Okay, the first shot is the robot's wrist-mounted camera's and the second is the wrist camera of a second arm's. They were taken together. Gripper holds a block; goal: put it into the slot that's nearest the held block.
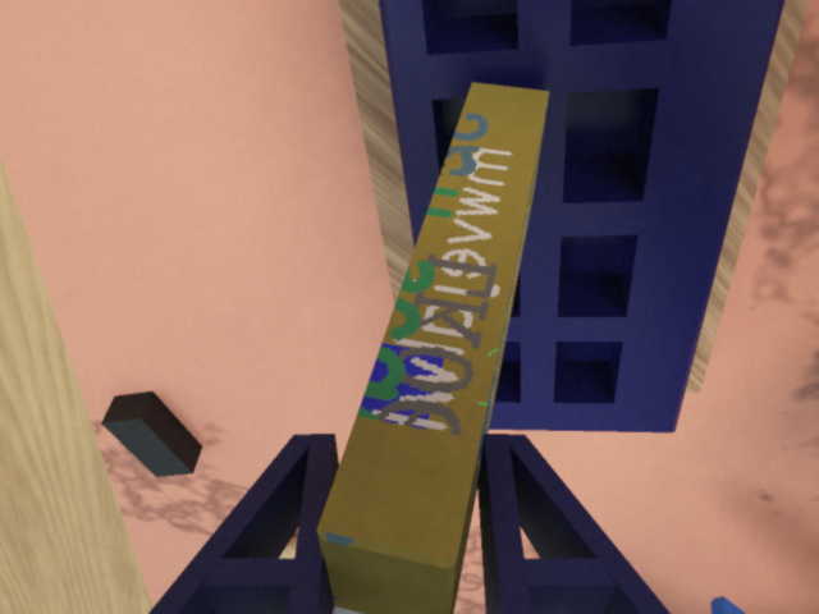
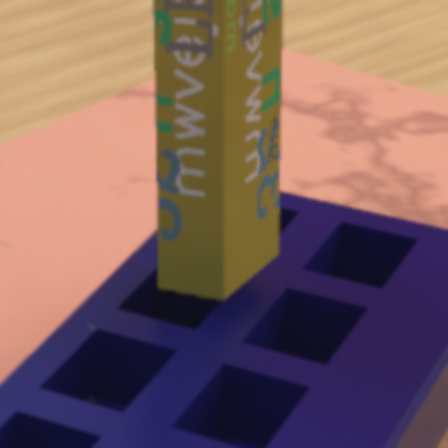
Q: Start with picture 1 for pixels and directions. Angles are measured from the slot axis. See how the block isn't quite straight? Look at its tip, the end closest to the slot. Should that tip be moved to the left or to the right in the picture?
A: Left

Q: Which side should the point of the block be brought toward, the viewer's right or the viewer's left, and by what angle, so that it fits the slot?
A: The viewer's left, 8°

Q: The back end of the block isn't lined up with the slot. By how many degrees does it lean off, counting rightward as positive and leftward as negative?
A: -8°

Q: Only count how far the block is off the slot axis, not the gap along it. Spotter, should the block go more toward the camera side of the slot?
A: No

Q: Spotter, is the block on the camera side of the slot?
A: Yes

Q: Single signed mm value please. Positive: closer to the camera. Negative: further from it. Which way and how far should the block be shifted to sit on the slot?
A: -4.0

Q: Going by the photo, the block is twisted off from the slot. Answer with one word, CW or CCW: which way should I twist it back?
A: CCW

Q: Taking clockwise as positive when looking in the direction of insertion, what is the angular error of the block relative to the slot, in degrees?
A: 7°

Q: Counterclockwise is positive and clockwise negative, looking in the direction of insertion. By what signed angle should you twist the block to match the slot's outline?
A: +7°

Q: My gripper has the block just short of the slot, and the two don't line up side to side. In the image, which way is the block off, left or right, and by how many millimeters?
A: Right, 3.6 mm
